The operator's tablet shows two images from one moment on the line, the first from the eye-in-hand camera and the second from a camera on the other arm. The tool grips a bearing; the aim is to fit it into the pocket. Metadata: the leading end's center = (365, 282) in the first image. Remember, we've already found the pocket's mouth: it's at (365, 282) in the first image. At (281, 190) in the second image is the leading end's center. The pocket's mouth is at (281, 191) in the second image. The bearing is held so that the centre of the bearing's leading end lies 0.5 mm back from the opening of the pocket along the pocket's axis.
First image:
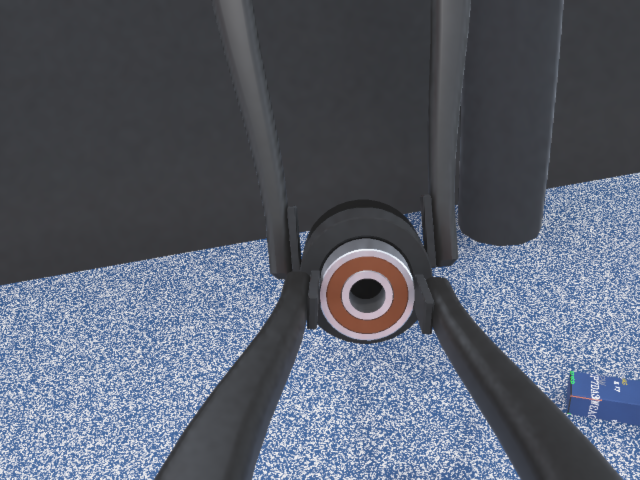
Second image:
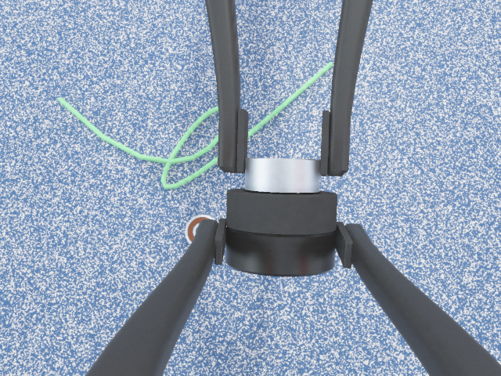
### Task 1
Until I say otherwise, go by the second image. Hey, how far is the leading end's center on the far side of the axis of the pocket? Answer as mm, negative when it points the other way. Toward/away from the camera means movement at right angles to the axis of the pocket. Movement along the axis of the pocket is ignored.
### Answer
0
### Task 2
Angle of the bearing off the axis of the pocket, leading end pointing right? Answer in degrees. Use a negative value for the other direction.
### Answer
0
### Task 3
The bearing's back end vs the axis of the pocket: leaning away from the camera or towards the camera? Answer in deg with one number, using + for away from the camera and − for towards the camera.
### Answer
0
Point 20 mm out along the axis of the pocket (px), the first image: (368, 308)
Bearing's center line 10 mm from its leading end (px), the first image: (367, 295)
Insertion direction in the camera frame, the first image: [0.03, -0.25, 0.97]
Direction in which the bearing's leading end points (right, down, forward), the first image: [0.03, -0.25, 0.97]
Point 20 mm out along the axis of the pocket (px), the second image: (283, 129)
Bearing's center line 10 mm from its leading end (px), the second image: (282, 159)
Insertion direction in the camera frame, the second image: [-0.03, 1.00, 0.06]
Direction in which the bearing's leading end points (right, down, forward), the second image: [-0.03, 1.00, 0.06]
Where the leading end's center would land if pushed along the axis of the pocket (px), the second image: (281, 191)
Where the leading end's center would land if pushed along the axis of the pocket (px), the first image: (365, 282)
